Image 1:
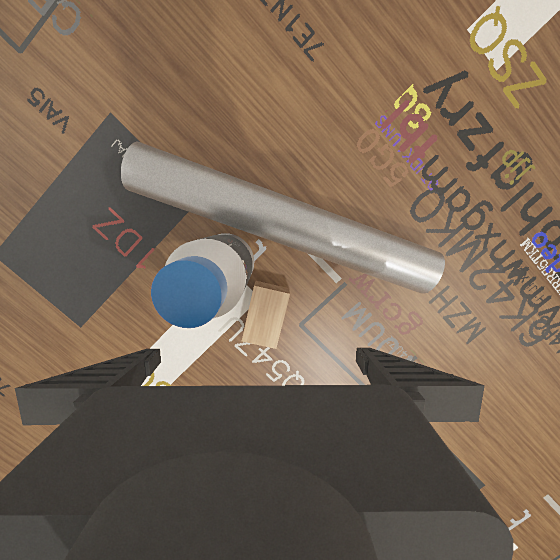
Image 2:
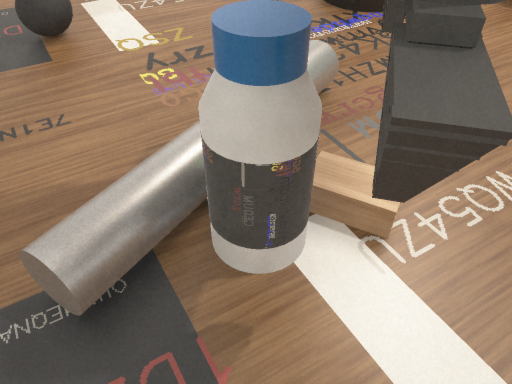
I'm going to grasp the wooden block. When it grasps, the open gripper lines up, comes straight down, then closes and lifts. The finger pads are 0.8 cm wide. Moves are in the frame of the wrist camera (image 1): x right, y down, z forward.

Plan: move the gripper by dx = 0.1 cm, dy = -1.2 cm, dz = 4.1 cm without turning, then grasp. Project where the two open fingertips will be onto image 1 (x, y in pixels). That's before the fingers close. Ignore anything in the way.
[187, 321] and [341, 321]

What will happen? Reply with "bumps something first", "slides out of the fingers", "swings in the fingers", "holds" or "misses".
misses
